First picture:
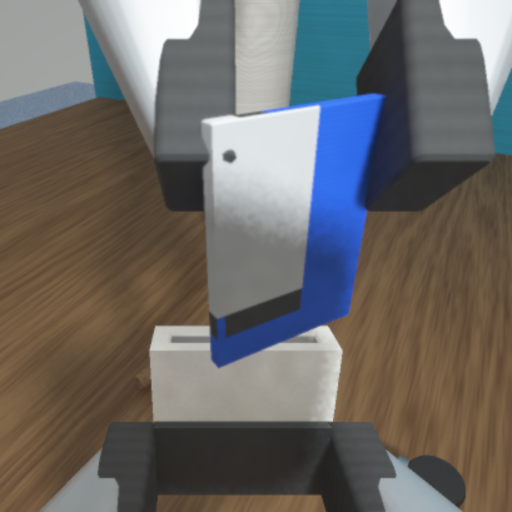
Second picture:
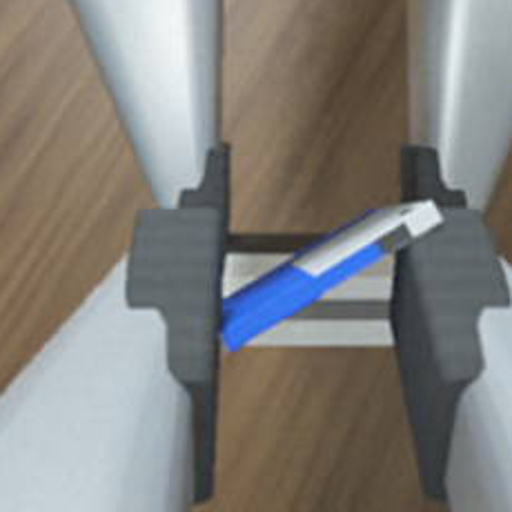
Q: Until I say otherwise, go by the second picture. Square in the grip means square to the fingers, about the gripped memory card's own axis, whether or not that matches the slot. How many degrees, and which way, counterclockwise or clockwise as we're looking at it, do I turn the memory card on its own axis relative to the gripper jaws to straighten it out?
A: 29.2 degrees clockwise

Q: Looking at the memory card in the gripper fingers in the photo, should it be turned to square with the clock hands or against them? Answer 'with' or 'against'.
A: with

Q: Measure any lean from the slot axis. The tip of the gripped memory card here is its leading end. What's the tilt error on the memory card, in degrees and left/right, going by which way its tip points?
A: 5.5° left

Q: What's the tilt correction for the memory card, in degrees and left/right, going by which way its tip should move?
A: 5.5° right

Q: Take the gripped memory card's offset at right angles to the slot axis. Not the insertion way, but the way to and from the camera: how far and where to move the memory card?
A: 9 mm farther from the camera

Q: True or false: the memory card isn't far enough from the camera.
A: True

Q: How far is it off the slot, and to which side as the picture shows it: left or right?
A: 3 mm to the left

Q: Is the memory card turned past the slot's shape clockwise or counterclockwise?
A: counterclockwise

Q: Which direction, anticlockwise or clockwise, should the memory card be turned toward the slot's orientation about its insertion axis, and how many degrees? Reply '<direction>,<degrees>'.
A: clockwise,29.0

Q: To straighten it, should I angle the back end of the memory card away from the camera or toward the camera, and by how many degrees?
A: Away from the camera, 9.5 degrees

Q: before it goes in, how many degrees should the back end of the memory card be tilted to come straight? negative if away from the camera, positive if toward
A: -9.5°

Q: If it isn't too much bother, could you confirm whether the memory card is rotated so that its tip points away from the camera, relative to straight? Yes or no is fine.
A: Yes
